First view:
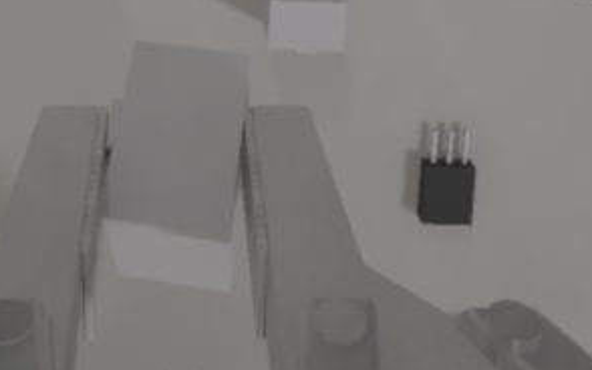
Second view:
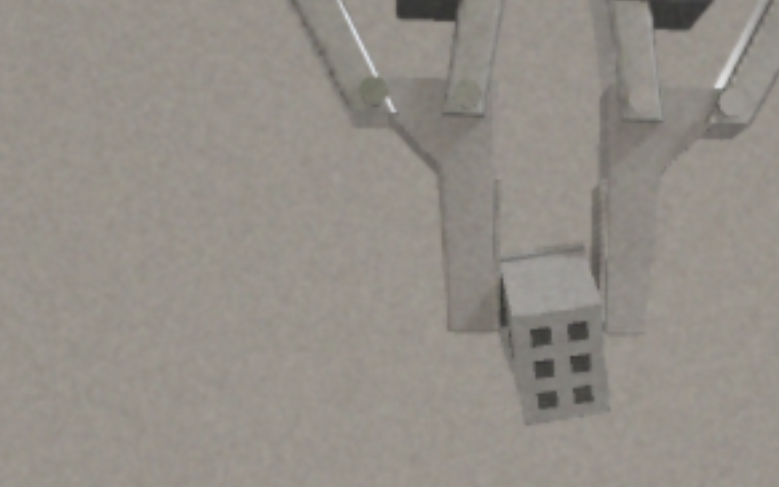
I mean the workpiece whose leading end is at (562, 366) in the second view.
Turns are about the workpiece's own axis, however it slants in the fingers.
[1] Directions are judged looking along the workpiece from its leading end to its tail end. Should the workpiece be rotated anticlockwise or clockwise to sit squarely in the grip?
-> Clockwise
